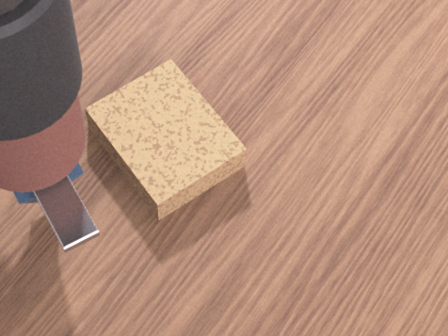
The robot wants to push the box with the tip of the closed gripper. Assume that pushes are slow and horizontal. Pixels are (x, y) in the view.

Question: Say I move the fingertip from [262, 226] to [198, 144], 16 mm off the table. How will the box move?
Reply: It slides, and turns counterclockwise by about 10° (seen from above).

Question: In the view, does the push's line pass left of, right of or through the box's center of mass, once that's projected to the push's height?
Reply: Right of it

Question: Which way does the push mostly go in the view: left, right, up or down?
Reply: up
